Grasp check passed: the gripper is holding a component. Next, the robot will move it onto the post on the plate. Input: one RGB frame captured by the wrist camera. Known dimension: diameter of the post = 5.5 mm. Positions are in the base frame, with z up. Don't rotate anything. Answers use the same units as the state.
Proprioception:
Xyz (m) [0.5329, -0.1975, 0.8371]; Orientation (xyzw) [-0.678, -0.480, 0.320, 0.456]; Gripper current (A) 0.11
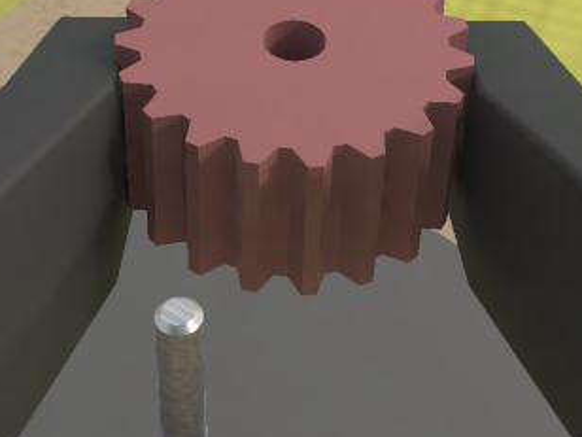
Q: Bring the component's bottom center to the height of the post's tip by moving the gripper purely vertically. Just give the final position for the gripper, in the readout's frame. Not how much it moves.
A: [0.5329, -0.1975, 0.8113]
